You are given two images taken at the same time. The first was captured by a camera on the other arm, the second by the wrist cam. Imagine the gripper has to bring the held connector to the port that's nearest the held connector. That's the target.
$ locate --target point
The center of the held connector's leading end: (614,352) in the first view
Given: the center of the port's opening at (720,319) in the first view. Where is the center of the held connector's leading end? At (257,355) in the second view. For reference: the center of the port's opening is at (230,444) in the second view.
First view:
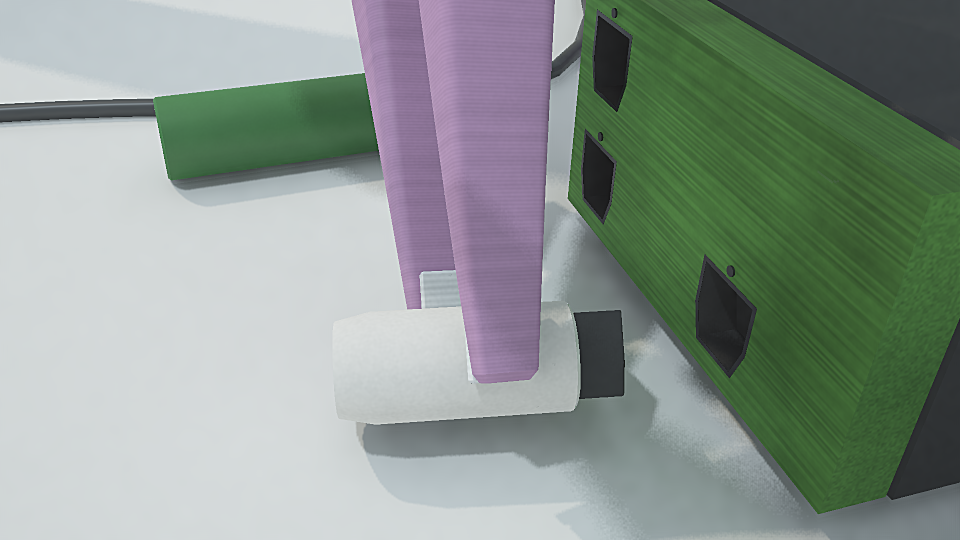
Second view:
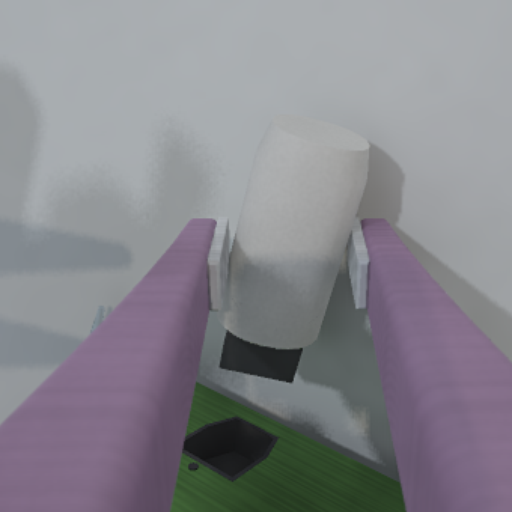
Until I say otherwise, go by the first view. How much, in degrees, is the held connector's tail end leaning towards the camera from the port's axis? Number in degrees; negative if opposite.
-10
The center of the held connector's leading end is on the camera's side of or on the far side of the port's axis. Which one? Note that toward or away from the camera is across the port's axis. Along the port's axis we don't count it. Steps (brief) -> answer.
The first view: tip at (614,352), port at (720,319)
The second view: tip at (257,355), port at (230,444)
Let g be the gap along the axis, d the offset away from the first view's camera, and s the offset downward in the first view
s ≈ 2.2 mm
In the first view it looks 18.8 mm out along the axis: 0.87 g + 0.5 d = 18.8
In the second view it looks 4.4 mm across the axis (right is positive): 1.0 d - 0.02 s = 4.4
Solving: g = 19.1 mm, d = 4.4 mm
=> Far side
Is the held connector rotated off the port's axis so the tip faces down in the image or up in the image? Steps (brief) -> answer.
Tip at (614,352)
30 mm back along its center line: (443,363)
If it were straight, that would be at (449,383)
The difference has a component of 21.1 px up in the image
At about 5.94 px/mm, that's 21.1 / 5.94 = 3.6 mm
Its tail end leans asin(3.6 / 30) = 7° that way, so its tip points down in the image
=> Down
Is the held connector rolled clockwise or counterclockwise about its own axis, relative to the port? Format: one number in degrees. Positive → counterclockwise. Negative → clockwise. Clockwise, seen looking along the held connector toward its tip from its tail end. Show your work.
Across its tip, its midline runs from (611,311) to (617,394)
Matched to the port, that would run from (618,319) to (611,383)
So it's rolled about 38° counterclockwise
=> +38
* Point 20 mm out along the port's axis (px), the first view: (617,338)
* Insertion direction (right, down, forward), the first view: [0.95, -0.15, 0.26]
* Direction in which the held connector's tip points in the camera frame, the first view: [1.00, -0.05, 0.08]
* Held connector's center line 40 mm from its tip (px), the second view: (309,173)
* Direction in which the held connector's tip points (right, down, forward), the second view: [-0.27, 0.90, 0.34]
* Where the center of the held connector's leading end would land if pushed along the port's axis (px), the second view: (251,438)
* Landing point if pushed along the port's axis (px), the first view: (711,334)
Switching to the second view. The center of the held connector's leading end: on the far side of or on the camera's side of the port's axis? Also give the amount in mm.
Far side, 2.4 mm
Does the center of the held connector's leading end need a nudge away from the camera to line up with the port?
No
